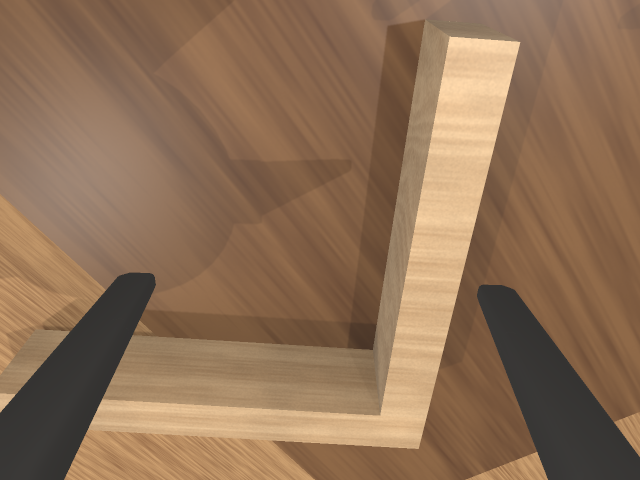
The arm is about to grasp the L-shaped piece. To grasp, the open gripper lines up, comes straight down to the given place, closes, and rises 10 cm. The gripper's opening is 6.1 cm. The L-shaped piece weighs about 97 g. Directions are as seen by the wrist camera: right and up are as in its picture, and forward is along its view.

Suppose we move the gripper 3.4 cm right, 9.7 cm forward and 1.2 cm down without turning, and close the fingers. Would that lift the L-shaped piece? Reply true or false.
true

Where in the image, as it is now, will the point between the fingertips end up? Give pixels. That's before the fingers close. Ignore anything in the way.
[406, 295]

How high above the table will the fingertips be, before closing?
0.3 cm
